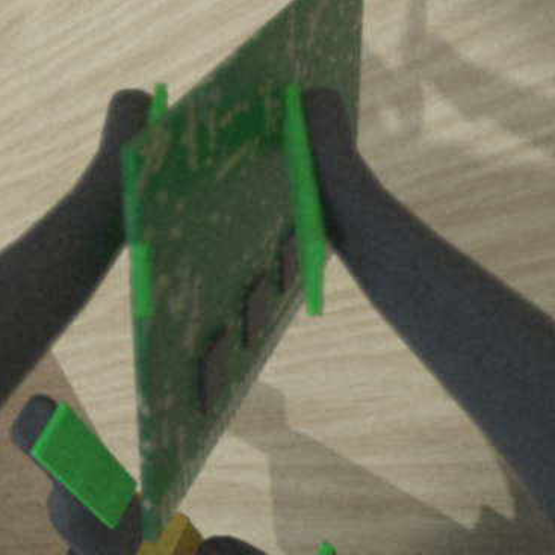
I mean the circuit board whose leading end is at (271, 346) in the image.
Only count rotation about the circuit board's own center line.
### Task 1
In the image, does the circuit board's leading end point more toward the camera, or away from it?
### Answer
away
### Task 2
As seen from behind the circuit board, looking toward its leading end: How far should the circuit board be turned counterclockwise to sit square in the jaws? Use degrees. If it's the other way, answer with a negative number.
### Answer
25
